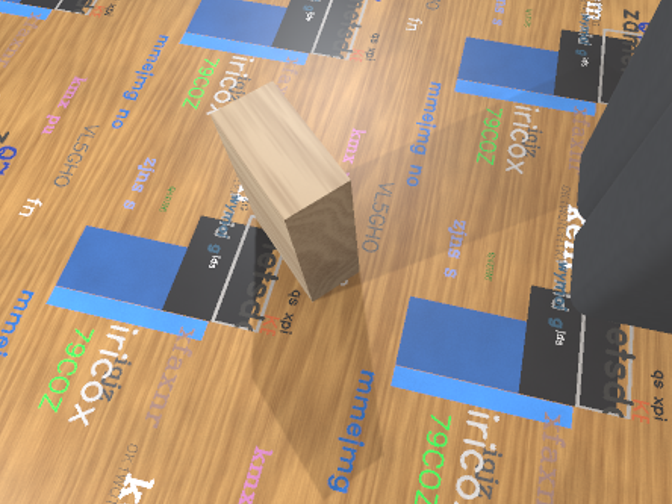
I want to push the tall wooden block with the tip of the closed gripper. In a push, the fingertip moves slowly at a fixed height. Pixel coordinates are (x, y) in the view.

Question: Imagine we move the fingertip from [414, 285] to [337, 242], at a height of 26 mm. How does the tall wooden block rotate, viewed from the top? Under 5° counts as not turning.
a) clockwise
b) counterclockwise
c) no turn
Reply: c
